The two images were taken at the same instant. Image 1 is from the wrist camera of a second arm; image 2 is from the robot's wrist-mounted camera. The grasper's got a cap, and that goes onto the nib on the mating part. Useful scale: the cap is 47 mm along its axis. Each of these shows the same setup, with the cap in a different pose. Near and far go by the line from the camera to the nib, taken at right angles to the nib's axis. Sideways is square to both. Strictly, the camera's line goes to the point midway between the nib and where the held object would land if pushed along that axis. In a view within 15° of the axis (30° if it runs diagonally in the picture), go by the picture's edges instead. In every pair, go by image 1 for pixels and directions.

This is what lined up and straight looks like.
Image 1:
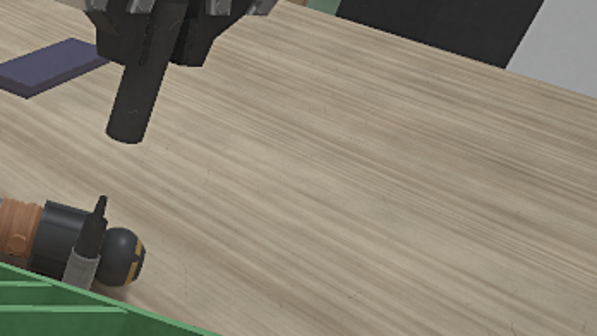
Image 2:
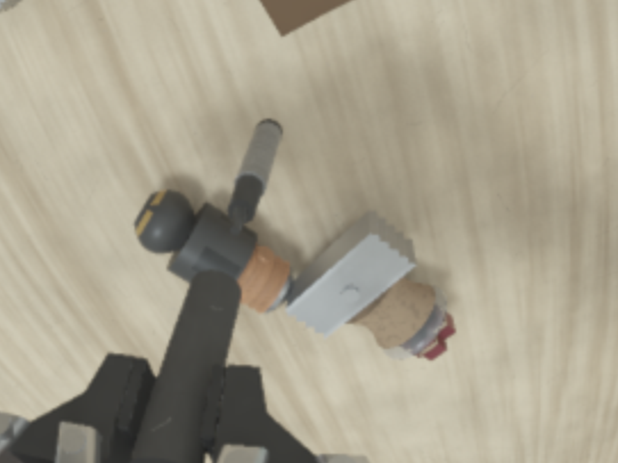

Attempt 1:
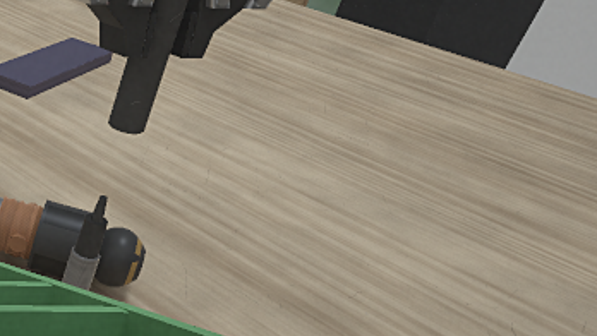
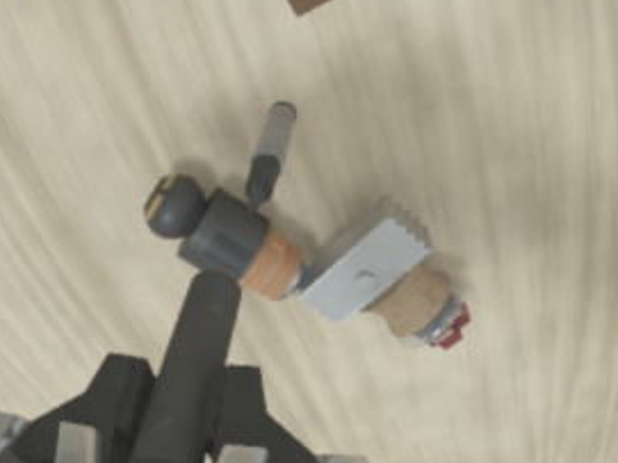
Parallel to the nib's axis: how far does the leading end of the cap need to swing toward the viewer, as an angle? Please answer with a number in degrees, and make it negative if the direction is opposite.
0.0
